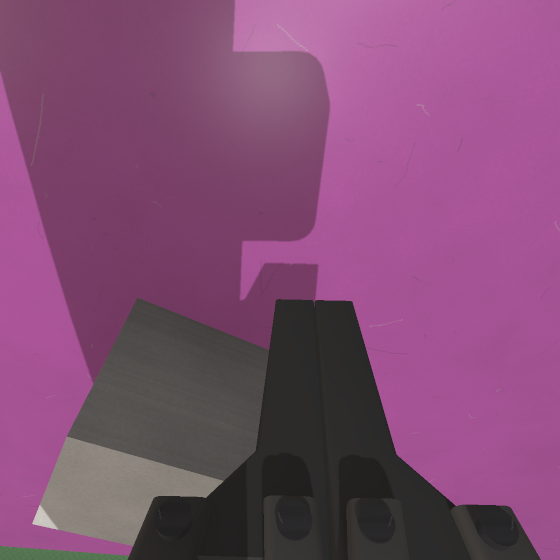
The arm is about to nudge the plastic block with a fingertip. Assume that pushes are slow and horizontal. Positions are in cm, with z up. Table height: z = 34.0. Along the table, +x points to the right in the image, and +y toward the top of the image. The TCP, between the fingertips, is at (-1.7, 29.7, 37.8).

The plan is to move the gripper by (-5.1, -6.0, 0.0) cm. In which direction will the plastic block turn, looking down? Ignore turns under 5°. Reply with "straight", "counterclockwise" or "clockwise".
straight

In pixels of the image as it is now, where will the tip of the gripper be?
(152, 459)

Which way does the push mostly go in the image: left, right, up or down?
left

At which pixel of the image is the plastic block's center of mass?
(163, 429)

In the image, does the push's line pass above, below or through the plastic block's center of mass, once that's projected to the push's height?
Through it
